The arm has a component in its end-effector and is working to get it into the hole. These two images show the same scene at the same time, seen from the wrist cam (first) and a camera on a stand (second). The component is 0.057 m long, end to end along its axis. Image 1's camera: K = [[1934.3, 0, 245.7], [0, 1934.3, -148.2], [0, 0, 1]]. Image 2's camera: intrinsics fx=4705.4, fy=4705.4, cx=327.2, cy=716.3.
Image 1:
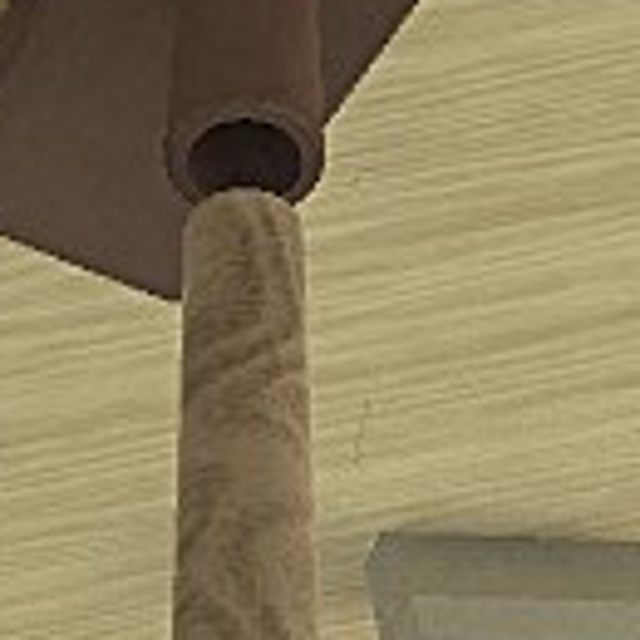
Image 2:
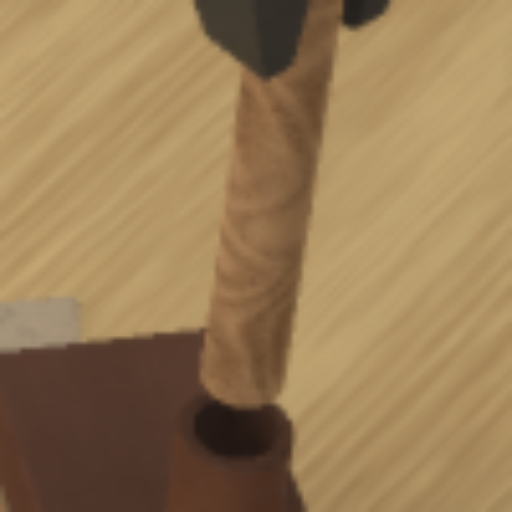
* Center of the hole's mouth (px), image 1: [244, 163]
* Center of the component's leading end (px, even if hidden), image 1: [244, 224]
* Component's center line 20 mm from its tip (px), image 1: [245, 438]
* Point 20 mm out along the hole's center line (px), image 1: [244, 360]
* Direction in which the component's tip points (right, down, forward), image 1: [0.00, -0.54, 0.84]
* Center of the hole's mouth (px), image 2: [235, 428]
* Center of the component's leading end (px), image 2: [242, 382]
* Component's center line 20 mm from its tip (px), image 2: [262, 242]
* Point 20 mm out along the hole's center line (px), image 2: [256, 290]
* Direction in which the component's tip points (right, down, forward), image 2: [-0.12, 0.66, 0.75]
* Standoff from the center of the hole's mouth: 6.7 mm
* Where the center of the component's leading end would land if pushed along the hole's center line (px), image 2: [235, 427]
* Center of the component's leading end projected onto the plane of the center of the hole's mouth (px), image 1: [244, 164]
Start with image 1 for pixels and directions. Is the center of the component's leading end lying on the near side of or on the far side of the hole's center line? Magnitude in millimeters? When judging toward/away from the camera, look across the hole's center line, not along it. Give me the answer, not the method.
0.1 mm to the far side
